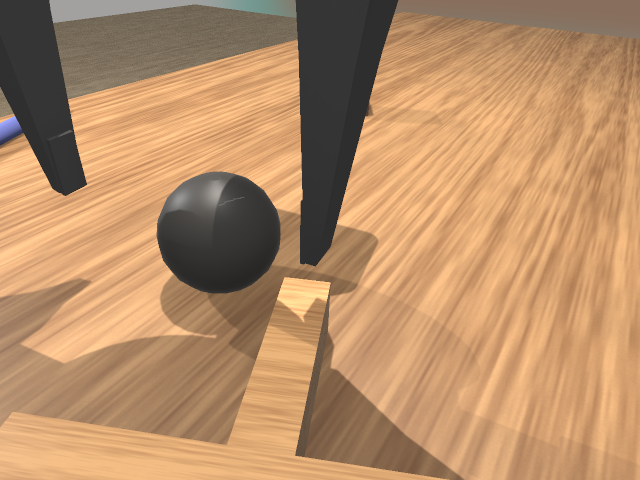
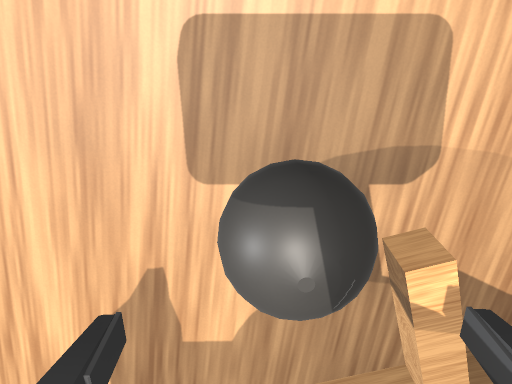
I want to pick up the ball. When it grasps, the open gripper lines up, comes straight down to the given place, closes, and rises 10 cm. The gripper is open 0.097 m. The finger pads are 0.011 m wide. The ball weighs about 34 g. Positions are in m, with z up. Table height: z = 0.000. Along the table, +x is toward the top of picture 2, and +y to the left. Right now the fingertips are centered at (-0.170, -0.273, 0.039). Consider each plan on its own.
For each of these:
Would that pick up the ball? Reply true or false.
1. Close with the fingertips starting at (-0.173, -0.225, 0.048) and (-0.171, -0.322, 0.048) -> false
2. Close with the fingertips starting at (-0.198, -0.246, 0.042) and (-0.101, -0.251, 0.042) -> false
